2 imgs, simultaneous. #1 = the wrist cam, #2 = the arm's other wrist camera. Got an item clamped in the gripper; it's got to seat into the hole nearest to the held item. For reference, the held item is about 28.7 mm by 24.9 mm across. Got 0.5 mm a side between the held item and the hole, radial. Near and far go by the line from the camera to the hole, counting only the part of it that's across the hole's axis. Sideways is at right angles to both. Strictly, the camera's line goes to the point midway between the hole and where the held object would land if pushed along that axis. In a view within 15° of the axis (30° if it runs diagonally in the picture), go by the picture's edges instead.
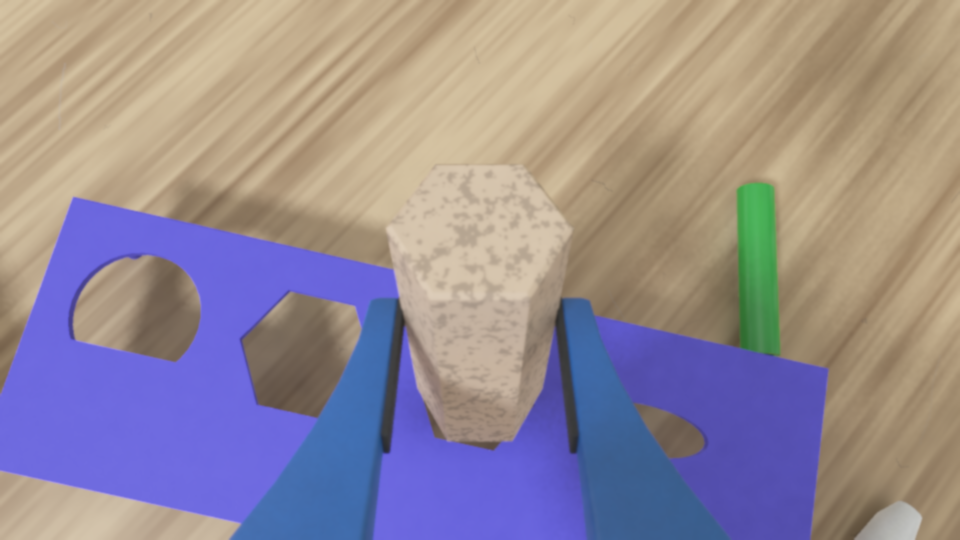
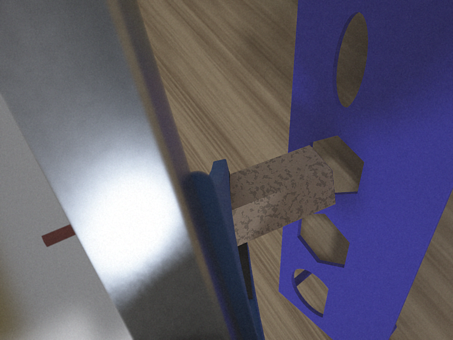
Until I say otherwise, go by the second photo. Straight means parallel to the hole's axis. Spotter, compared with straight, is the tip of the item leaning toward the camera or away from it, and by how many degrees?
Toward the camera, 17°
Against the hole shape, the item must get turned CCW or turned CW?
CW
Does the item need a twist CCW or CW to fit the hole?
It needs a 12° twist CW.
